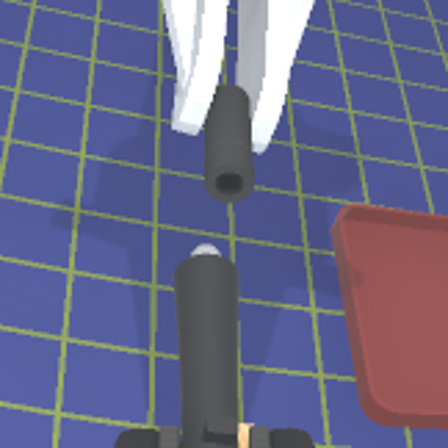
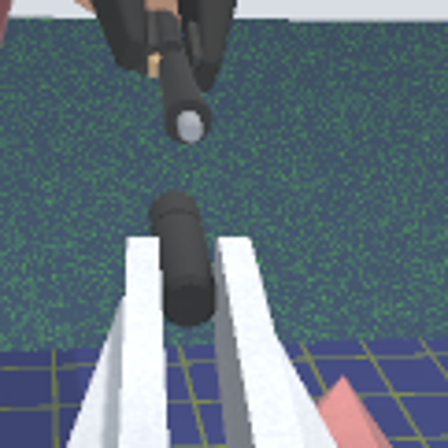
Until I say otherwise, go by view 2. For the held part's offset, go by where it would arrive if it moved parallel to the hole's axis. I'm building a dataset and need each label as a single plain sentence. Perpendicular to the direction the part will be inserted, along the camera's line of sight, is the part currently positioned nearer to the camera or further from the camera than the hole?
It is positioned nearer to the camera.
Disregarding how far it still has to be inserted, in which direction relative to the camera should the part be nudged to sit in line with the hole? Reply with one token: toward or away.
away
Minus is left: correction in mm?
-6 mm
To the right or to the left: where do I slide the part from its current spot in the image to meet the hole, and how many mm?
To the left, 6 mm
